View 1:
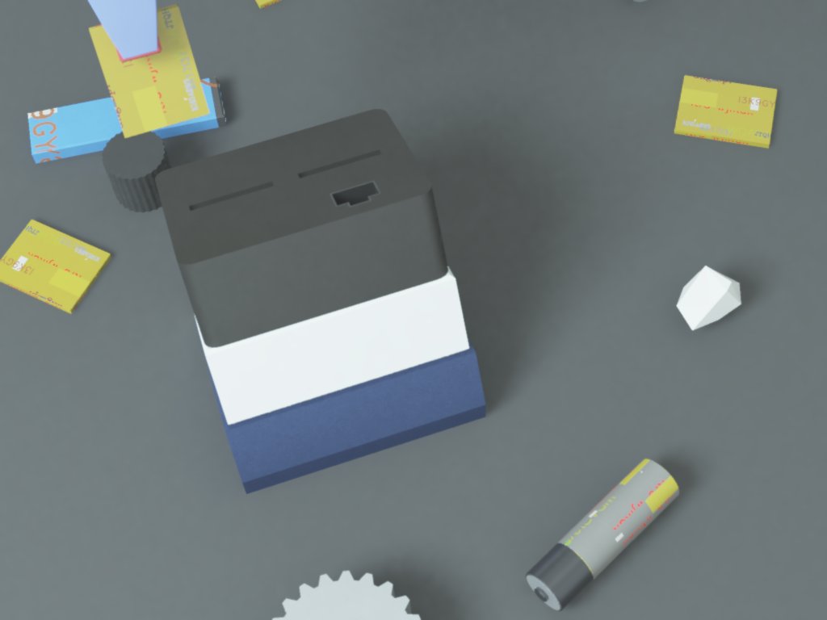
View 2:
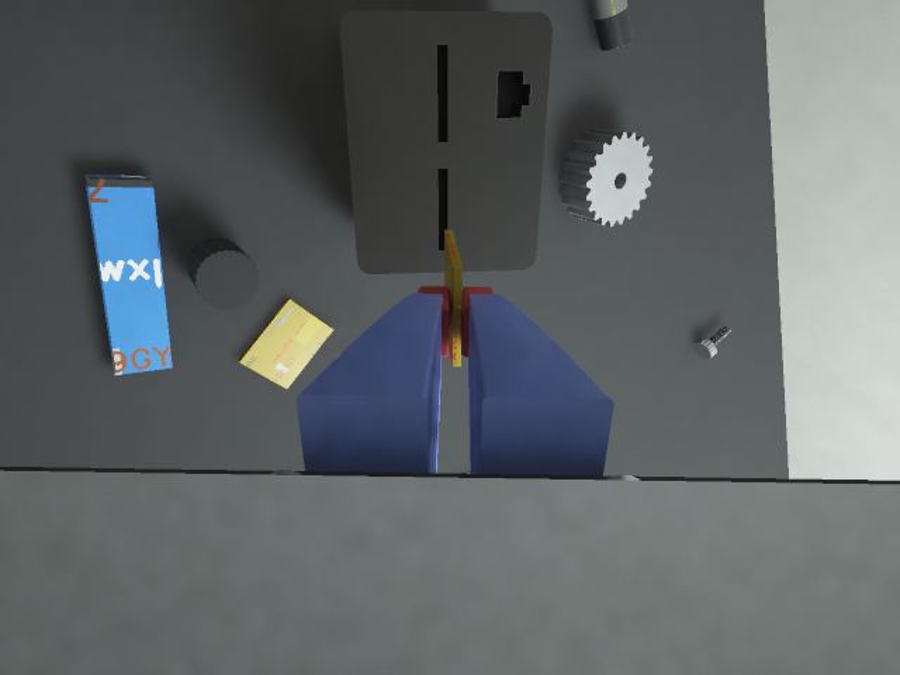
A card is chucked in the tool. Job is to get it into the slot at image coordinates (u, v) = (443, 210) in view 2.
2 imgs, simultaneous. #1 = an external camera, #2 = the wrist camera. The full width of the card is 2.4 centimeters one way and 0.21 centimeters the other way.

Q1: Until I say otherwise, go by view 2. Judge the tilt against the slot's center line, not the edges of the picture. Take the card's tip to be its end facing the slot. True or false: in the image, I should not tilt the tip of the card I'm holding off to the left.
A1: False
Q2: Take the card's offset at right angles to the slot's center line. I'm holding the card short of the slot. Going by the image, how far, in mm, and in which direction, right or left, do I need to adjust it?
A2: 0.9 mm, right
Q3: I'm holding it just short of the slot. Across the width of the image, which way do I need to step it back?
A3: To the right.
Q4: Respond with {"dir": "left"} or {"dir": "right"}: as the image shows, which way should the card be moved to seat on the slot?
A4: {"dir": "right"}
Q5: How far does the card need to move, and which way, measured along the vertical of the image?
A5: 11.3 mm toward the top
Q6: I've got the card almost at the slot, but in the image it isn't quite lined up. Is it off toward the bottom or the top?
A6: bottom
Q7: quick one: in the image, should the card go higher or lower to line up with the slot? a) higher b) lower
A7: a
